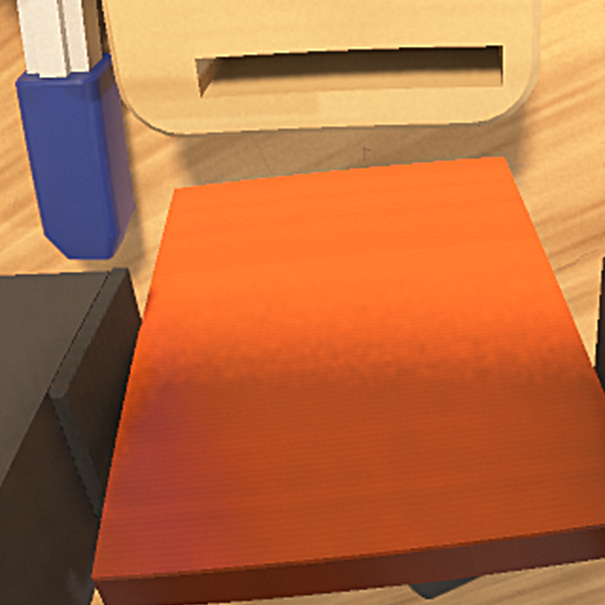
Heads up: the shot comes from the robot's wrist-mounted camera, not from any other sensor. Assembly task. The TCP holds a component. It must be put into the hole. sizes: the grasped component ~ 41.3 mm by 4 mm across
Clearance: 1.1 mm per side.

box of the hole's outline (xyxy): [194, 45, 502, 98]
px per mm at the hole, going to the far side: 6.6
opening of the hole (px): (347, 70)
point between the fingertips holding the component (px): (367, 342)
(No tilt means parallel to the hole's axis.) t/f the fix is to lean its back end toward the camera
false
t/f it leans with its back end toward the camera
true
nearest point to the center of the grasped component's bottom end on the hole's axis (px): (328, 129)
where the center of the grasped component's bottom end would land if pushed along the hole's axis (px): (356, 118)
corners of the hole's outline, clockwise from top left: (194, 58), (502, 45), (502, 86), (200, 98)
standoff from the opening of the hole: 21 mm
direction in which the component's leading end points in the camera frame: [-0.15, -0.59, 0.80]
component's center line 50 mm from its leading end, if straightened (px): (275, 470)
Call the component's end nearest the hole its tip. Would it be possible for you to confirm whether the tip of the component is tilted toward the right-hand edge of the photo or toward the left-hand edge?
It is tilted toward the left-hand edge.
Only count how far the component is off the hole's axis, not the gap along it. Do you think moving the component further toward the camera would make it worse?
No
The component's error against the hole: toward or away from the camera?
Away
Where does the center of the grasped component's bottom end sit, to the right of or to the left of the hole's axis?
right
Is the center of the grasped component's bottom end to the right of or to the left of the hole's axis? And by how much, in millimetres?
right, 3 mm
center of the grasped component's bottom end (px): (340, 184)
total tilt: 8°
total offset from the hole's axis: 8 mm
